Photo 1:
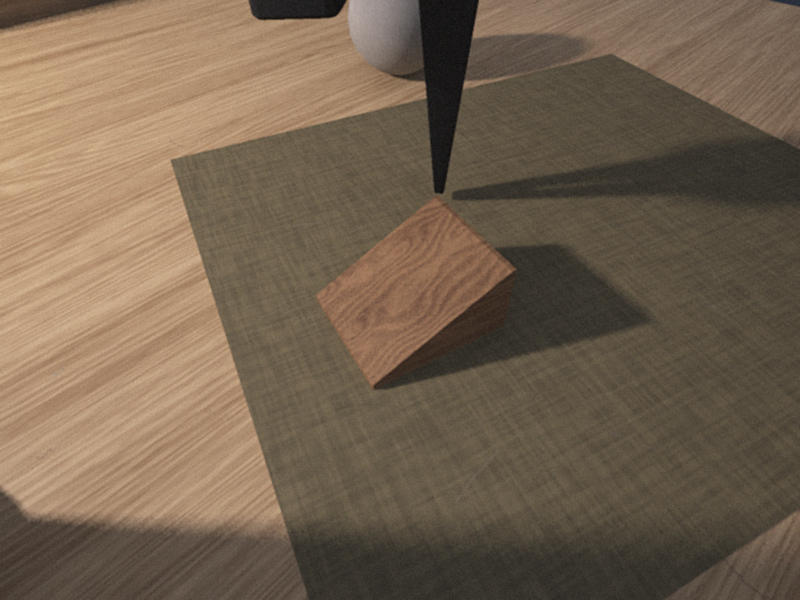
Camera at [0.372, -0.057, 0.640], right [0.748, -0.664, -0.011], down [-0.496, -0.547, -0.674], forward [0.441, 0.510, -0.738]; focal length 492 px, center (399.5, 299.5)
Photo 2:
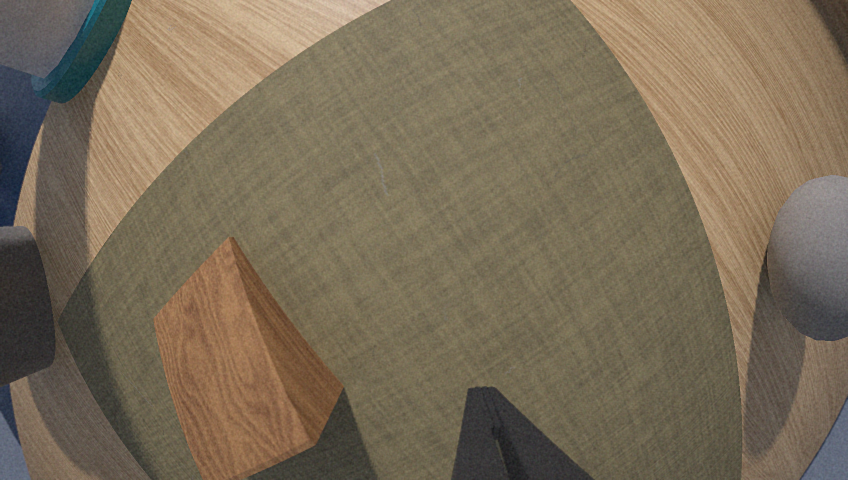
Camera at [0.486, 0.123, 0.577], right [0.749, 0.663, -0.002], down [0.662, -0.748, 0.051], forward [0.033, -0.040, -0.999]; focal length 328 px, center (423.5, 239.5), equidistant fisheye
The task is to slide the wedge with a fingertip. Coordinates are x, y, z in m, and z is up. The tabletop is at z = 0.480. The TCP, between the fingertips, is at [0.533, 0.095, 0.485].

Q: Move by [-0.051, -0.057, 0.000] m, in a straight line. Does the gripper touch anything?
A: Yes.
